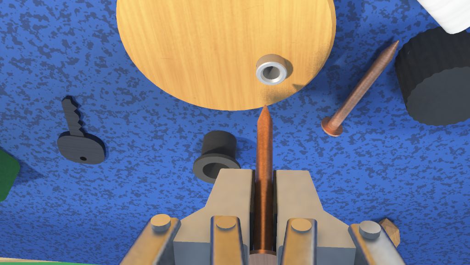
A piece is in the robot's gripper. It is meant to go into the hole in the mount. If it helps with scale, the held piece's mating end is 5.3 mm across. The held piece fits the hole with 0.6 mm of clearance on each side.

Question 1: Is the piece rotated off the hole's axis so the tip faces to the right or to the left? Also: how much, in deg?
0°

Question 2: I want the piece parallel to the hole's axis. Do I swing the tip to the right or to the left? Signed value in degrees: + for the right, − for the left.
0

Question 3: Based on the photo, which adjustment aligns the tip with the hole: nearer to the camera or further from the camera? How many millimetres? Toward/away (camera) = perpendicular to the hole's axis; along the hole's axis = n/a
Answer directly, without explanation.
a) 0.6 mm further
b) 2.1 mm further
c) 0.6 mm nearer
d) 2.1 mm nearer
d

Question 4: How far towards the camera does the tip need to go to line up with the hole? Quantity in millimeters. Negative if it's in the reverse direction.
+2.1

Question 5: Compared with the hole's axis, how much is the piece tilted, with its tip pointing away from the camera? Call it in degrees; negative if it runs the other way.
-1

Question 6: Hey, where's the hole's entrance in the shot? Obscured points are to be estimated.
[271, 74]

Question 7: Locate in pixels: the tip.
[265, 105]

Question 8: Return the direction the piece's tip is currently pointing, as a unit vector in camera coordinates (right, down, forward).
[0.06, -0.77, 0.64]

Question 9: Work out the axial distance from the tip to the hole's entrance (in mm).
13.6

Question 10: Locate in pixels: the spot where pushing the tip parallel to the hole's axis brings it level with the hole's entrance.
[265, 78]
